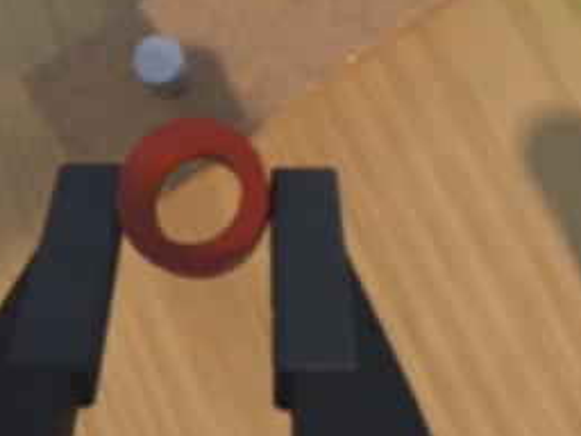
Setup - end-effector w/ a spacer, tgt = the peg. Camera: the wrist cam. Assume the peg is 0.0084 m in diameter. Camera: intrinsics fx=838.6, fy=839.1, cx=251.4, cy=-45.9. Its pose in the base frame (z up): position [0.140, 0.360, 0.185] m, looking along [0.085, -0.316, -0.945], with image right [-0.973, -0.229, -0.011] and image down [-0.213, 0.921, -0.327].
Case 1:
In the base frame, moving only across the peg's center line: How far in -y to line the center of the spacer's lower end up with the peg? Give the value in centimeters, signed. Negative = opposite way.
2.18
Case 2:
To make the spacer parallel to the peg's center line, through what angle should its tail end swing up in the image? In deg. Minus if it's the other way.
-6
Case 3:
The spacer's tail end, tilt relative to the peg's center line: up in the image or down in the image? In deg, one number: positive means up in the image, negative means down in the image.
6
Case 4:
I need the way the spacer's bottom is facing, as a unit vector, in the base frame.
[-0.06, 0.09, -0.99]
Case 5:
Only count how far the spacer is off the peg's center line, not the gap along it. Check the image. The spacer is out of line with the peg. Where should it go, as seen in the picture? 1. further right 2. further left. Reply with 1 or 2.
2
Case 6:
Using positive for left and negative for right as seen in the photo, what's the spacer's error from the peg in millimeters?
-8.0 mm
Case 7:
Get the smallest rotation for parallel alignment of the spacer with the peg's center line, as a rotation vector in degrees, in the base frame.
[-5, -3, 0]
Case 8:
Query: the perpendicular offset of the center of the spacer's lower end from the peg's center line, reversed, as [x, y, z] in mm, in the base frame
[13.4, -21.8, 0.0]
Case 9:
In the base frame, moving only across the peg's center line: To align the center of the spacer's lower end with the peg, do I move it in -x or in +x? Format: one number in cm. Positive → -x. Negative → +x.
-1.34
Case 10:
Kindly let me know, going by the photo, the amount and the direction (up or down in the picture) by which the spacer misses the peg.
Down, 24.3 mm
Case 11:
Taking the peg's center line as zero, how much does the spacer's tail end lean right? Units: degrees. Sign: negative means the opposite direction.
-2
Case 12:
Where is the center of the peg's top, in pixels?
(158, 58)
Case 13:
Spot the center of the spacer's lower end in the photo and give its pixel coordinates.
(200, 205)
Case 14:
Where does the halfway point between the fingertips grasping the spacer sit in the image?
(198, 185)
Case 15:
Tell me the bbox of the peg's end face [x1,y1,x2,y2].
[134, 34, 182, 82]
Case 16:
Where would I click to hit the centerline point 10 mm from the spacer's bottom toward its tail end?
(193, 195)
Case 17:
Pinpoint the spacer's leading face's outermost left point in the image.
(131, 205)
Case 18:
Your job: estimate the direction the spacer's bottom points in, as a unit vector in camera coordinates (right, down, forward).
[0.05, 0.42, 0.91]
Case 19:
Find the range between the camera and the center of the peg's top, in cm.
14.6 cm
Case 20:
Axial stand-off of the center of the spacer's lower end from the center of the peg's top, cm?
Hard to tell when looking along the axis: probably 0.00 to 0.60 cm. A look from the side would help.
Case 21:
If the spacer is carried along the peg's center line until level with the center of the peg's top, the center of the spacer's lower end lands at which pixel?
(202, 206)
